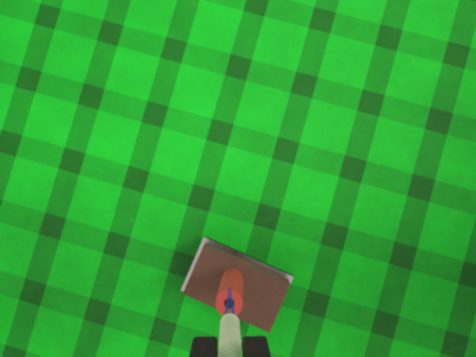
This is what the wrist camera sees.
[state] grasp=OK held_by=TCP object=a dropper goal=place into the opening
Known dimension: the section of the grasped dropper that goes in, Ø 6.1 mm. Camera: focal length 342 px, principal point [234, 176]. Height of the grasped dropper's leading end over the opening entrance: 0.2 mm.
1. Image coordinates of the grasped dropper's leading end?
[229, 288]
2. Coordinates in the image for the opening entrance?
[229, 303]
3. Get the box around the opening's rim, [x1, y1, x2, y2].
[223, 298, 234, 308]
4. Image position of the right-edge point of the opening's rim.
[234, 304]
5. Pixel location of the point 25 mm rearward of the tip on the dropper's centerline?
[229, 302]
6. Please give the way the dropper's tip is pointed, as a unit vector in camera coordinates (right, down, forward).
[-0.02, 0.01, 1.00]
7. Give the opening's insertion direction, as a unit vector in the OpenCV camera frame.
[0.03, 0.04, 1.00]
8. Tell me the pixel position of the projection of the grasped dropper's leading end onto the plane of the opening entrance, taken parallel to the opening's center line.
[229, 288]
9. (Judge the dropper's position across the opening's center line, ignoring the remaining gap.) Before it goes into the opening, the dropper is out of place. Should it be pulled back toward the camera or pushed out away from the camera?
Pushed out
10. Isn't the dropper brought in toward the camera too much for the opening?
Yes
